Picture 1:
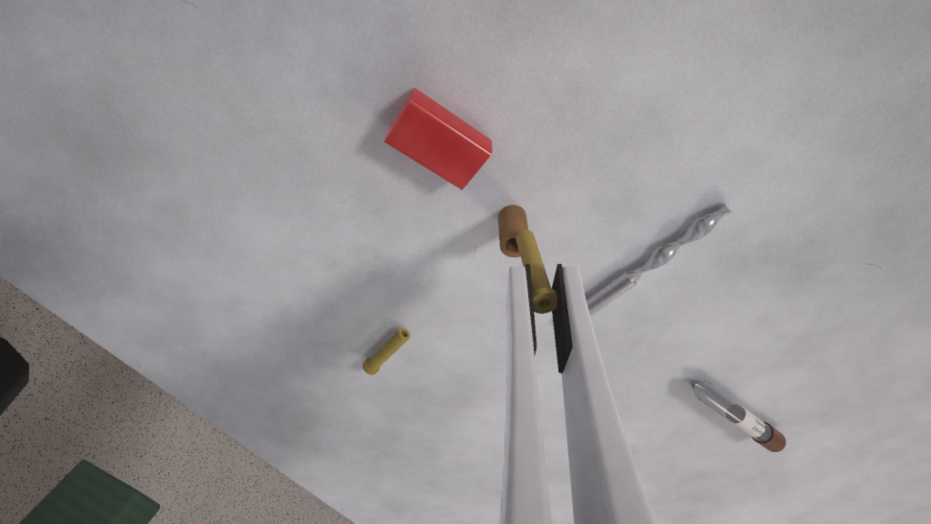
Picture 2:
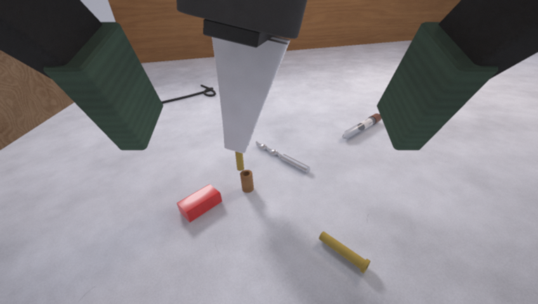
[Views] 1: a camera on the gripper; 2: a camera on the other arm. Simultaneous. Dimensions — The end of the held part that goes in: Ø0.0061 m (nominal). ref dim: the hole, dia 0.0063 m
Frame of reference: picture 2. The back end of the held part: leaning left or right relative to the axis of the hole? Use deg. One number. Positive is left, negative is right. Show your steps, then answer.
Leading end at (240, 169)
10 mm back along its center line: (239, 158)
If it were straight, that would be at (239, 159)
The difference has a component of 0.4 px right
At about 1.23 px/mm, that's 0.4 / 1.23 = 0.3 mm
Its back end leans asin(0.3 / 10) = 2° that way, so its leading end points left
Answer: -2
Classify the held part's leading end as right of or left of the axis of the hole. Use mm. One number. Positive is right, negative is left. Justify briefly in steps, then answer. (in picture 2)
Leading end at (240, 169), hole at (246, 173)
Gap along the axis ≈ 2.1 mm
Pushed straight in, it lands at (240, 171)
Its miss has a component of 4.9 px left
Scale that way ≈ 1.19 px/mm
Offset = 4.9 / 1.19 = 4.1 mm
Answer: -4.1
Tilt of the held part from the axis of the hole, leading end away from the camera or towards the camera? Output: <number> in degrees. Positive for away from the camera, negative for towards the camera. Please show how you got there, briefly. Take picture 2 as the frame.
If it were straight, the held part would be seen about 55° from end-on
It's seen about 60° from end-on
Its back end leans 60 - 55 = 5° away from the camera, so its leading end points towards the camera
Answer: -5
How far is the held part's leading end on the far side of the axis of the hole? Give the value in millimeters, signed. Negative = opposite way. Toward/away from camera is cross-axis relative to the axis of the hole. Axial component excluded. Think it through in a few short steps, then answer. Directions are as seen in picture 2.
Picture 2: leading end at (240, 169), hole at (246, 173)
Picture 1: leading end at (525, 237), hole at (515, 245)
Let g be the gap along the axis, d the offset away from picture 2's camera, and s the offset to the right in picture 2
s ≈ -4.1 mm
In picture 2 it looks 4.3 mm out along the axis: 0.8 g + 0.6 d + 0.01 s = 4.3
In picture 1 it looks 3.5 mm across the axis (right is positive): 0.98 d + 0.18 s = 3.5
Solving: g = 2.2 mm, d = 4.3 mm
Answer: 4.3
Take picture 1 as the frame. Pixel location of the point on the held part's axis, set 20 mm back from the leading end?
(537, 278)
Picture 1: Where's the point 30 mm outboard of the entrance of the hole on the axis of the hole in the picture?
(521, 309)
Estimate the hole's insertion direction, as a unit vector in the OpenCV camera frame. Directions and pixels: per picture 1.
[0.02, -0.64, 0.76]
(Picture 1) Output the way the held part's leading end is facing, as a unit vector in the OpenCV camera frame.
[-0.08, -0.64, 0.76]
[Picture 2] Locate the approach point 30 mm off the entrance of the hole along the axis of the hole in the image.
(242, 142)
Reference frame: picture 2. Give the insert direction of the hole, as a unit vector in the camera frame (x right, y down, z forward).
[0.04, 0.85, 0.53]
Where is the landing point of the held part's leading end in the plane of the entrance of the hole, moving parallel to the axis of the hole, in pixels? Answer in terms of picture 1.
(524, 233)
